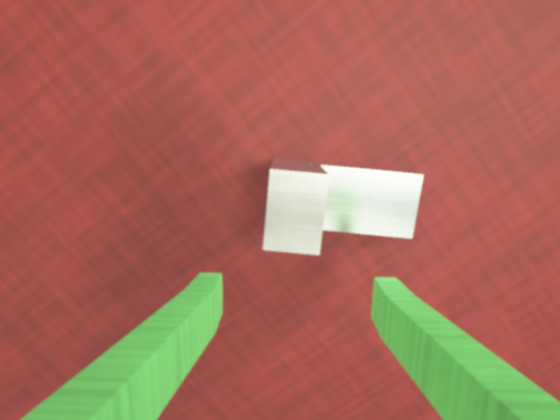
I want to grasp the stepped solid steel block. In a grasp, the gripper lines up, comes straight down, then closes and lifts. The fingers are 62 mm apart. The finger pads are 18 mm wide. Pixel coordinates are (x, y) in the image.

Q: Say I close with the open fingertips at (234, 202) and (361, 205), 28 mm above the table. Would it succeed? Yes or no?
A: Yes
